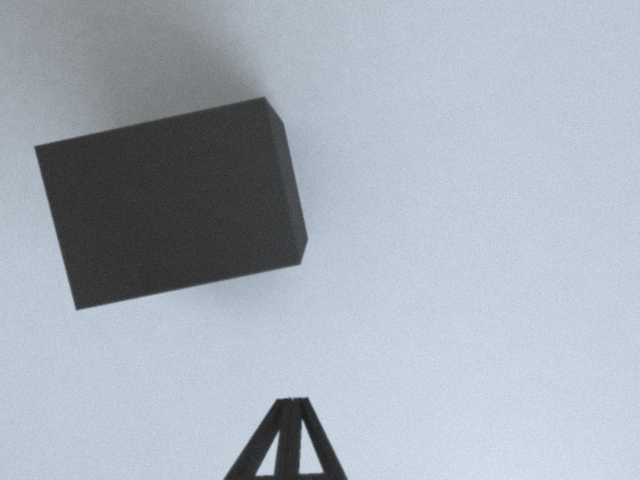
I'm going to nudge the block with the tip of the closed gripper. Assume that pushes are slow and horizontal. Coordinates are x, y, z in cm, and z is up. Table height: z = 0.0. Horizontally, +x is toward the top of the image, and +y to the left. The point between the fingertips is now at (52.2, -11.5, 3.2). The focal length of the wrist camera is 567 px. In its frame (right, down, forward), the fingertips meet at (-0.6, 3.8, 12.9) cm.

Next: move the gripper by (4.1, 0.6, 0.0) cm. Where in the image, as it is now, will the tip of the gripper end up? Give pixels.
(266, 228)

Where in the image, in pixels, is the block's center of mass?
(196, 201)

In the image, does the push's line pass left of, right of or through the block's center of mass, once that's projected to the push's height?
Right of it

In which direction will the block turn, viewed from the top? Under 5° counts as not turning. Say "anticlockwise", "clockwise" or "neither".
anticlockwise

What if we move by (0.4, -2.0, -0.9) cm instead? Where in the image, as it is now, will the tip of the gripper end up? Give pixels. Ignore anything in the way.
(377, 378)

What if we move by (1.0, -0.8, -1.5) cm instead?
(326, 346)

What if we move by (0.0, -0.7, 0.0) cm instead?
(324, 407)

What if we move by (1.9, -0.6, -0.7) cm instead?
(320, 319)
